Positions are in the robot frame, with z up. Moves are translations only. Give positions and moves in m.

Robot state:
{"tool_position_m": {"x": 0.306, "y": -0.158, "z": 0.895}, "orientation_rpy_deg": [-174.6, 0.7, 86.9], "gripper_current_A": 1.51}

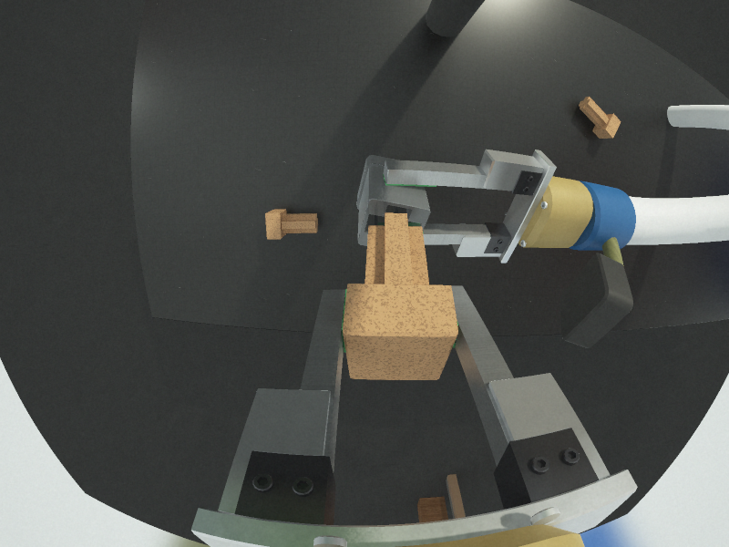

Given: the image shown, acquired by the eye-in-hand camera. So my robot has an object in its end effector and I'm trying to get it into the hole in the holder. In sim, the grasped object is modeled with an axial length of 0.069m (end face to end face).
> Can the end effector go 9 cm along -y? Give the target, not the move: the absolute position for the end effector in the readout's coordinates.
{"x": 0.306, "y": -0.248, "z": 0.895}
